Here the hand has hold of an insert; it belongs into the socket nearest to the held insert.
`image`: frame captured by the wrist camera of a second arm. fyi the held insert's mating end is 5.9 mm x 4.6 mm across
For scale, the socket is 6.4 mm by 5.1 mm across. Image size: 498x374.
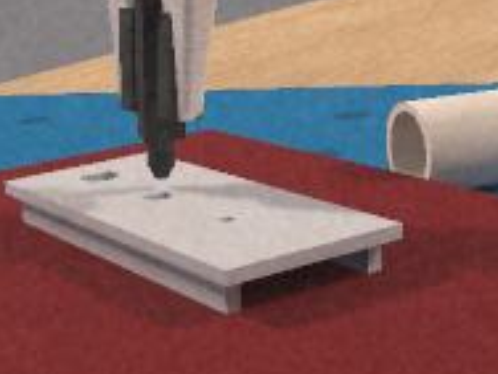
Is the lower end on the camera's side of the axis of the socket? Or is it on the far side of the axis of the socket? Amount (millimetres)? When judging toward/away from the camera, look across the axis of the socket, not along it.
Far side, 7 mm
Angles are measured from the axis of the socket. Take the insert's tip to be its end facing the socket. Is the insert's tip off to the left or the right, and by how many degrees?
The left, 4°
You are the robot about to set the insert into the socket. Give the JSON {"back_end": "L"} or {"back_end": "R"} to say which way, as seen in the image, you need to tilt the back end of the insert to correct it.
{"back_end": "L"}
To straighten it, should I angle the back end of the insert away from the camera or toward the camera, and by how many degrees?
Away from the camera, 8 degrees
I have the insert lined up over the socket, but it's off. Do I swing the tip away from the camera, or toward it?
Toward the camera.
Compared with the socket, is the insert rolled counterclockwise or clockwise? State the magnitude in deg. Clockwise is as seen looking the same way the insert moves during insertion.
Hard to tell from this view: somewhere between 48° clockwise and 4° clockwise. I'd look again from closer, or from another side.
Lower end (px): (161,177)
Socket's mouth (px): (157,195)
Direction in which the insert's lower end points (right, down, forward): [0.01, 0.93, 0.38]
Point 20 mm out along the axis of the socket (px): (149,98)
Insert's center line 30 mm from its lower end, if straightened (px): (150,32)
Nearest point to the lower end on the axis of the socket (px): (156,186)
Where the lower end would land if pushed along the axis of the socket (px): (162,186)
